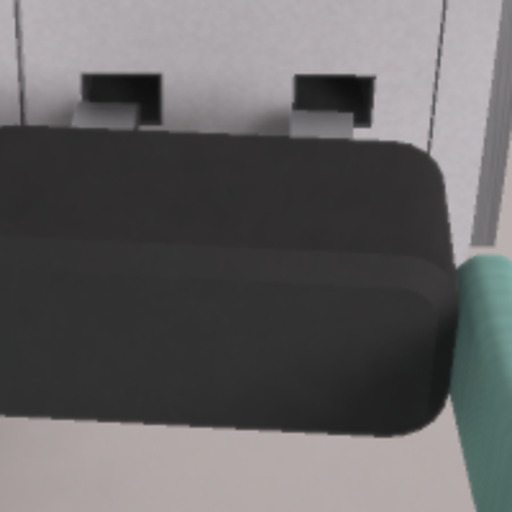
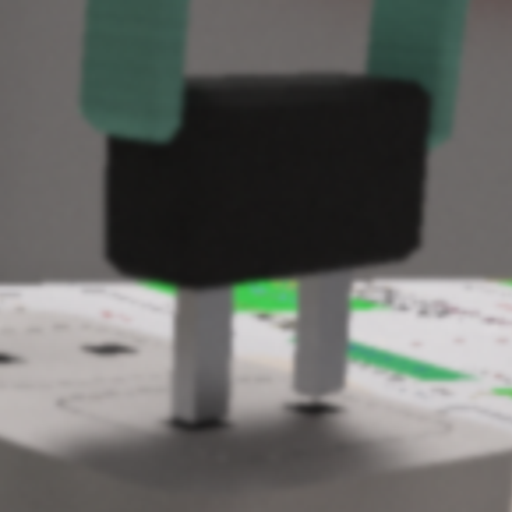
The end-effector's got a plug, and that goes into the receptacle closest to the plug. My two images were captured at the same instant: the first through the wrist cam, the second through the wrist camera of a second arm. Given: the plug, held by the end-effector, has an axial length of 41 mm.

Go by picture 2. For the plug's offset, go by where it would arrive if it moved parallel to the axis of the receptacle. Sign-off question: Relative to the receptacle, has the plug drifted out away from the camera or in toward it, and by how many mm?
In toward the camera, 2 mm
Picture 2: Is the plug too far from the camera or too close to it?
Too close to the camera, by 2 mm.
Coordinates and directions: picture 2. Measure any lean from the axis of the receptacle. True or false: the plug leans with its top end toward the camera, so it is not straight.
True
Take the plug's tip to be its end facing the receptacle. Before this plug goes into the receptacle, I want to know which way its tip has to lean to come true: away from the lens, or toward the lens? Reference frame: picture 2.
Toward the lens
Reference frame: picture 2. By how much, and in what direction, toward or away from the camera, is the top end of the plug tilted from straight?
3° toward the camera
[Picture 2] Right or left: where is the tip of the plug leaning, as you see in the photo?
right
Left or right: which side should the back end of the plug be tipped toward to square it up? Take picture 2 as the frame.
Right
